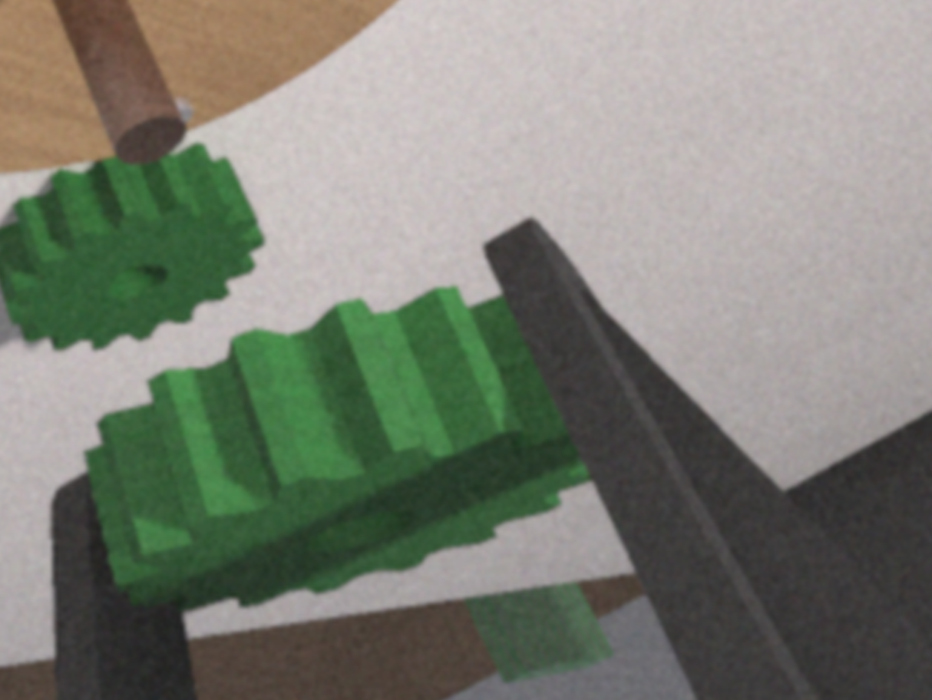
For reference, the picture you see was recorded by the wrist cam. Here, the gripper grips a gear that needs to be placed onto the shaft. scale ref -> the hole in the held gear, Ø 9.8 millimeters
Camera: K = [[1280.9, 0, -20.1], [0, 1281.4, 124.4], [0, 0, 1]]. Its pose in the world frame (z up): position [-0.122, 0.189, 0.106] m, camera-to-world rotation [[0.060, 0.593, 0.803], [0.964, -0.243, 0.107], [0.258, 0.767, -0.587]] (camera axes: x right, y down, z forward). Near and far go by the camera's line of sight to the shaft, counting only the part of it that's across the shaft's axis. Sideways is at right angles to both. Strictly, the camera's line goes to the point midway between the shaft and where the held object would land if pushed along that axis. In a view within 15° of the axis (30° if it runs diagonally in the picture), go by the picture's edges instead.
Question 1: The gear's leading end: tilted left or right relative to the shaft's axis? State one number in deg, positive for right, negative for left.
+4
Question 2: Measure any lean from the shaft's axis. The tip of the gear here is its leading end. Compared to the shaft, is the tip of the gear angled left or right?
Right.
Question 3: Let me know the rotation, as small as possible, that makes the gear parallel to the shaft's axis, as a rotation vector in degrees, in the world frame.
[-4, -3, 0]
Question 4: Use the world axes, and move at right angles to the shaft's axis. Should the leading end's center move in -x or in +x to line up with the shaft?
-x
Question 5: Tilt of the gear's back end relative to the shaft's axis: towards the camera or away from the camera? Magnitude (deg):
2° away
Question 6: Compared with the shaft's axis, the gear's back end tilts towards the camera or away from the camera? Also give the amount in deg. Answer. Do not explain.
2° away
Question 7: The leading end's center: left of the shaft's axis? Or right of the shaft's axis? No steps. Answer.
Right
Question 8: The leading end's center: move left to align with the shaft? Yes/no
Yes
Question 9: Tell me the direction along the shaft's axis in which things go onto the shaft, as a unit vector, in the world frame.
[0.00, 0.00, -1.00]
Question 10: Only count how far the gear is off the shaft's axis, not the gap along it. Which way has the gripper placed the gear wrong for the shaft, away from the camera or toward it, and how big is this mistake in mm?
Away from the camera, 10.5 mm.
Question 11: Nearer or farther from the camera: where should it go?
nearer
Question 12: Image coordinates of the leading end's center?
[313, 402]
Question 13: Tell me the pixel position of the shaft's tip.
[150, 140]
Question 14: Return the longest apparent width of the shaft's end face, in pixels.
77
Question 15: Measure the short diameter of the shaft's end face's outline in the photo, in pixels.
41
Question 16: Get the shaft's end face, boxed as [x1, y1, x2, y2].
[114, 116, 186, 164]
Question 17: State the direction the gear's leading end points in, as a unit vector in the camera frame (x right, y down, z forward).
[-0.20, -0.81, 0.55]
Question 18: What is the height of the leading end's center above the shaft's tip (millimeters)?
25.8
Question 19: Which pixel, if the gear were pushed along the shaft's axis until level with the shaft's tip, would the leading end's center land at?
[209, 175]
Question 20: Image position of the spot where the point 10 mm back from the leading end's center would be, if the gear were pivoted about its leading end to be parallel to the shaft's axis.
[361, 506]
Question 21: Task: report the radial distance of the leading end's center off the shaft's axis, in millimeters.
11.2
